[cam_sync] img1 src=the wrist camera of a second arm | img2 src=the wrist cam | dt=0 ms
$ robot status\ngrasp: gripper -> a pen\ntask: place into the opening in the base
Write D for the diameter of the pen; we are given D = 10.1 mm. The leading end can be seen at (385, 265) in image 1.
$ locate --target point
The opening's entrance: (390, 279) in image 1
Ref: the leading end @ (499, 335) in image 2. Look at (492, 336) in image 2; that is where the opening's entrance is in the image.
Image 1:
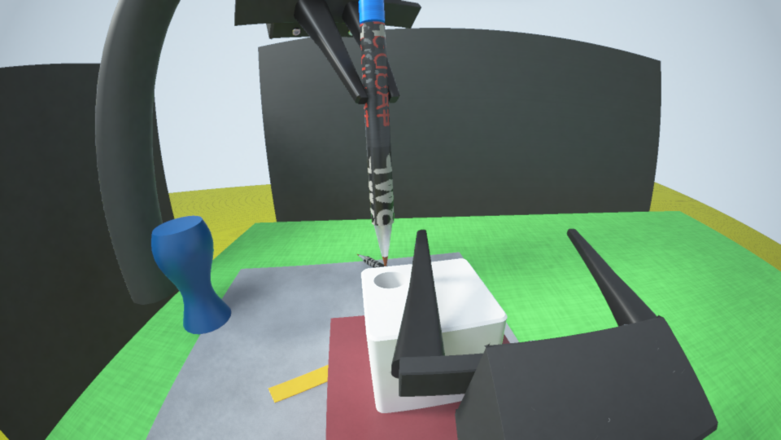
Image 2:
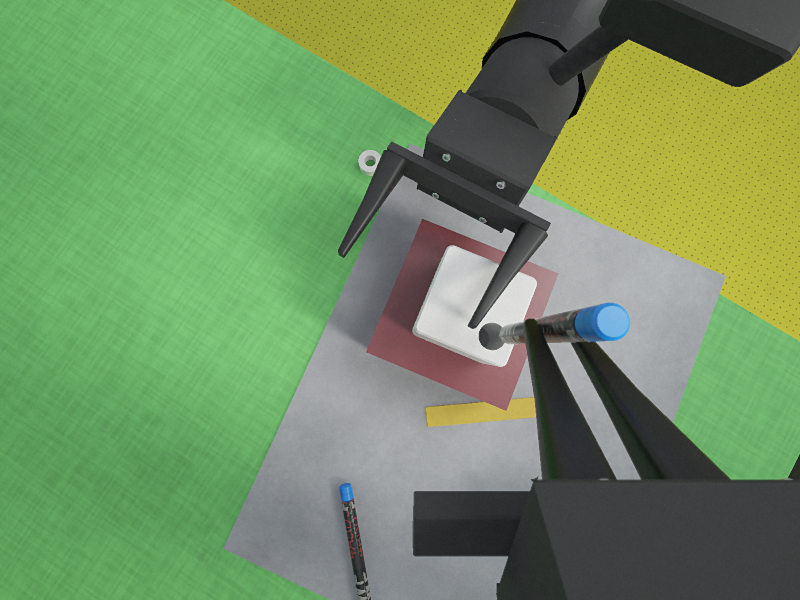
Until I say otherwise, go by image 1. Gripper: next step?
It's lined up and straight, so push it straight in.
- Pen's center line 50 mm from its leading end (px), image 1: (379, 158)
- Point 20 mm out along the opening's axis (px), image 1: (387, 242)
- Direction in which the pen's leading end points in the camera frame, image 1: [0.05, 0.94, 0.34]
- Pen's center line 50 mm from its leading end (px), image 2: (527, 332)
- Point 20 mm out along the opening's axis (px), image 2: (500, 335)
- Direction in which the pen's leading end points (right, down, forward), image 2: [0.00, 0.10, 0.99]
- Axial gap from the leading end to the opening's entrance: 8 mm
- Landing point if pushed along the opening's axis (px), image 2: (495, 336)
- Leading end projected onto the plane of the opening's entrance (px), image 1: (386, 281)
